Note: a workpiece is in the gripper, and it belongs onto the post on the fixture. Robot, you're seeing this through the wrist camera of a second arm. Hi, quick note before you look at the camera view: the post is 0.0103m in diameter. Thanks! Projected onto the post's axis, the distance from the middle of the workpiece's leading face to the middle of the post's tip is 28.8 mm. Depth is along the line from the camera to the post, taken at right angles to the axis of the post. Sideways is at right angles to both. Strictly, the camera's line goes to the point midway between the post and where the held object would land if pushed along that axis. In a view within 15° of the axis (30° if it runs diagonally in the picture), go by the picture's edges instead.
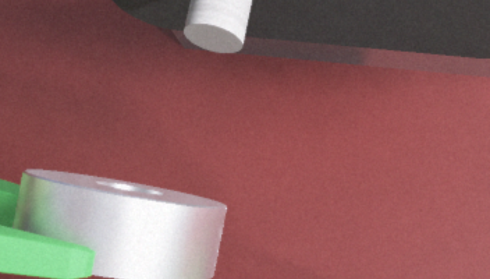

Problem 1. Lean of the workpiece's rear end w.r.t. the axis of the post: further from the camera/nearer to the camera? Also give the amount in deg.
Further, 17.5 deg
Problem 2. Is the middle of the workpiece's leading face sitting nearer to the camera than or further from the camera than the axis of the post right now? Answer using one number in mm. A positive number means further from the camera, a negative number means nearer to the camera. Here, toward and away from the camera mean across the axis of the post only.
+5.1
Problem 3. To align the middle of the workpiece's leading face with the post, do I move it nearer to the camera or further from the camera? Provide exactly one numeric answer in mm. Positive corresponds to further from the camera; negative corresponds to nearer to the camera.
-5.1
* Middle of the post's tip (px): [213, 38]
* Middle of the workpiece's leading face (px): [130, 188]
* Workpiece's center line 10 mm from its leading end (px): [119, 245]
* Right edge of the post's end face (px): [242, 47]
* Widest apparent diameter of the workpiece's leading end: 206 px
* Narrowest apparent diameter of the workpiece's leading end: 14 px
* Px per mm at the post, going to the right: 5.9
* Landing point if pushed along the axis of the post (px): [165, 37]
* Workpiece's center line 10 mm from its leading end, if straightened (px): [117, 244]
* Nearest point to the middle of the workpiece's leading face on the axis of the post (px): [180, 191]
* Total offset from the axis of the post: 9.4 mm
